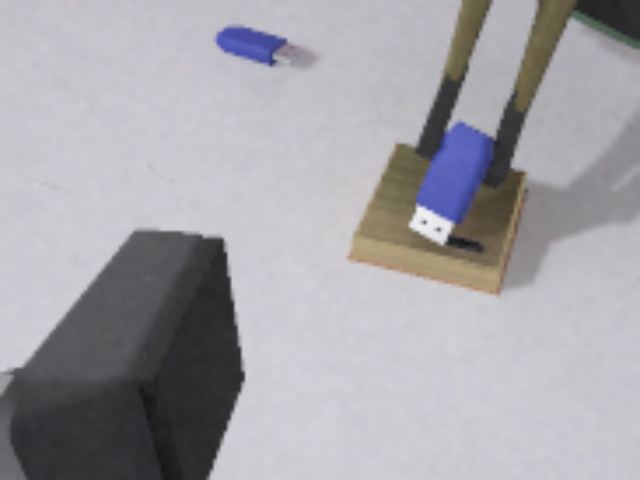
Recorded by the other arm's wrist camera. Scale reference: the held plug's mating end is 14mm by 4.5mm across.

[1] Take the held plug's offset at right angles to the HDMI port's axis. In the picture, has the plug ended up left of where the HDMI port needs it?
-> Yes

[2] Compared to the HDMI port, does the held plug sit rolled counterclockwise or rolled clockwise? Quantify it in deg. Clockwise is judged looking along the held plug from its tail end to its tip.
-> Unclear from this view: probably between 32 degrees clockwise and 2 degrees clockwise. I'd look again from closer, or from another side.

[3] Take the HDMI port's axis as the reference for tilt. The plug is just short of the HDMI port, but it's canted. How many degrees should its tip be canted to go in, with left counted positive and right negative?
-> -16°

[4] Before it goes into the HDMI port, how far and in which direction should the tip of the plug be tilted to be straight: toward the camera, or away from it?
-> 29° away from the camera

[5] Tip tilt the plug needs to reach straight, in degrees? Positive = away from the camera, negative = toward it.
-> +29°

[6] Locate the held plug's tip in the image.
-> [428, 236]

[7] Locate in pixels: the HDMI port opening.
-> [463, 244]

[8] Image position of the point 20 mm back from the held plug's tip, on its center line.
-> [451, 183]

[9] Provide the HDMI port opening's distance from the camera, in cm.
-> 28.7 cm

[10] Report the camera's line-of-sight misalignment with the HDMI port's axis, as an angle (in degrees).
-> 47

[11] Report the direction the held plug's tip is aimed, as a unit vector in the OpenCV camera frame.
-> [-0.40, 0.85, 0.34]

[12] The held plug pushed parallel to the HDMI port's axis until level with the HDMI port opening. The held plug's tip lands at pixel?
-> [427, 240]
